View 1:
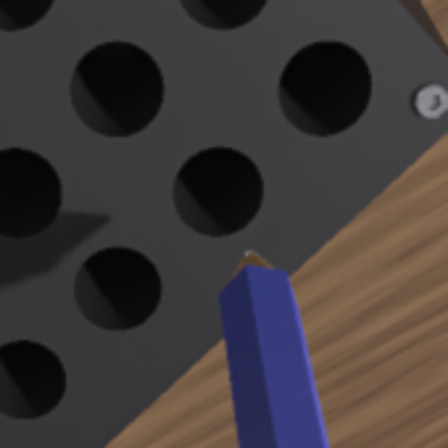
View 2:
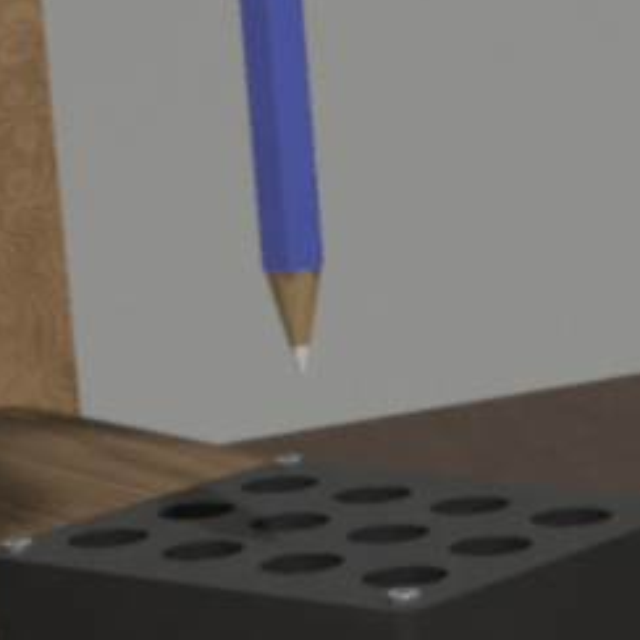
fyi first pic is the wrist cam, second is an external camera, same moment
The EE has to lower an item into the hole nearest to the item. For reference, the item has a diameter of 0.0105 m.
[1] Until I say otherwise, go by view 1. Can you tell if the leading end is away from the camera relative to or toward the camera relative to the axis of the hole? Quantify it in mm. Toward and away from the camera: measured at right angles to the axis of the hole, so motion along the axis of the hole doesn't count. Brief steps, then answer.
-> View 1: leading end at (250, 253), hole at (218, 192)
View 2: leading end at (301, 371), hole at (301, 563)
Let g be the gap along the axis, d the offset away from view 1's camera, and s the offset to the right in view 1
s ≈ 2.9 mm
In view 1 it looks 8.6 mm out along the axis: 0.33 g + 0.94 d - 0.01 s = 8.6
In view 2 it looks 29.9 mm out along the axis: 0.97 g - 0.06 d - 0.22 s = 29.9
Solving: g = 31.4 mm, d = -1.8 mm
So: Toward, 1.8 mm

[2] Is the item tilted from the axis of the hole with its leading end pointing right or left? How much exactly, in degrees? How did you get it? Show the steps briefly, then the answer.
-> Leading end at (250, 253)
50 mm back along its center line: (278, 416)
If it were straight, that would be at (281, 415)
The difference has a component of 2.6 px left
At about 8.9 px/mm, that's 2.6 / 8.9 = 0.3 mm
Its back end leans asin(0.3 / 50) = 0° that way
So: 0 degrees

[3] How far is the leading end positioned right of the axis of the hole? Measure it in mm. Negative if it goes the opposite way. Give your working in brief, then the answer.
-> Leading end at (250, 253), hole at (218, 192)
Gap along the axis ≈ 31.3 mm
Pushed straight in, it lands at (235, 177)
Its miss has a component of 19.4 px right
Scale that way ≈ 6.7 px/mm
Offset = 19.4 / 6.7 = 2.9 mm
So: +2.9

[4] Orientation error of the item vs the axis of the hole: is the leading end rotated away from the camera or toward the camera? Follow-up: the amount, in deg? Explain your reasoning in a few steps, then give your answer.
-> If it were straight, the item would be seen about 21° from end-on
It's seen about 21° from end-on
Its back end leans 21 - 21 = 0°
So: 0 degrees
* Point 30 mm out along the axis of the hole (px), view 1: (230, 266)
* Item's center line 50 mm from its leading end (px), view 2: (275, 50)
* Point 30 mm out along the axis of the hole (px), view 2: (286, 378)
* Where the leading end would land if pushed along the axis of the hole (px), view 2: (317, 565)

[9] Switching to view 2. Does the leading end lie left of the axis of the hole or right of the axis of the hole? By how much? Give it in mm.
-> Right, 2.4 mm

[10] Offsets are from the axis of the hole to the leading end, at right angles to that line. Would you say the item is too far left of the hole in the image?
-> No
